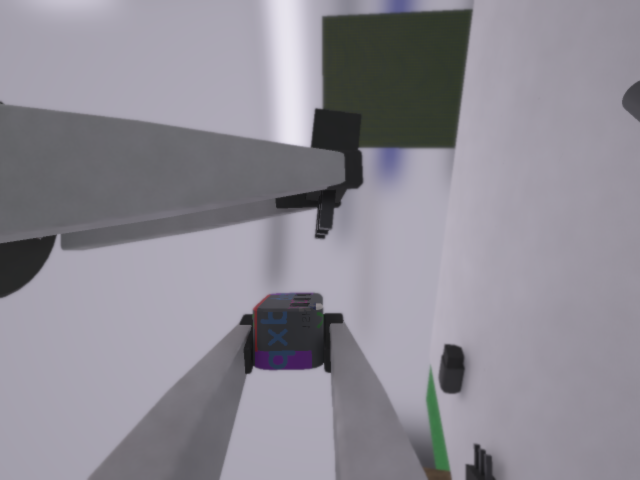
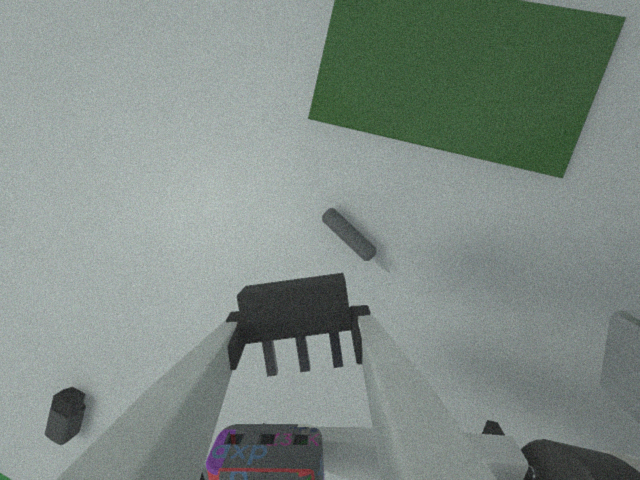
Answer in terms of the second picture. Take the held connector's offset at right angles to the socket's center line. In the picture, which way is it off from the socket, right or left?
right
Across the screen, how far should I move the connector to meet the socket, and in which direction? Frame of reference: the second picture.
15.5 mm to the left
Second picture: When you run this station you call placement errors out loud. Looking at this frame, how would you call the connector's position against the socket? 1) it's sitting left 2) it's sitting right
2
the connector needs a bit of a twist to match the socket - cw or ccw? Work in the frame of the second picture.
cw
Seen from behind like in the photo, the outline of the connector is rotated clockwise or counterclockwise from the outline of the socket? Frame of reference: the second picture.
counterclockwise
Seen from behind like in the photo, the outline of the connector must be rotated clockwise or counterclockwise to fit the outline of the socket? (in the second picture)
clockwise
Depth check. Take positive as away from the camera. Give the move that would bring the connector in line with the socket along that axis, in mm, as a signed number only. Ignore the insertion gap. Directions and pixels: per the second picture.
-4.3
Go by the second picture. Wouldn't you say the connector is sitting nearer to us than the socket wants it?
No
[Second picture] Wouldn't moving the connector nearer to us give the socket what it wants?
Yes
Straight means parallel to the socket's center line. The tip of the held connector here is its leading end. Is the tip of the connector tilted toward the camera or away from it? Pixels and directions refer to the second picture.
toward
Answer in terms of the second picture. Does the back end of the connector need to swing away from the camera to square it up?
No
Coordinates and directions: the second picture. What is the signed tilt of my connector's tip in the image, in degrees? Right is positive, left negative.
4°
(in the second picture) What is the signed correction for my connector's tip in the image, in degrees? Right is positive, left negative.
-4°
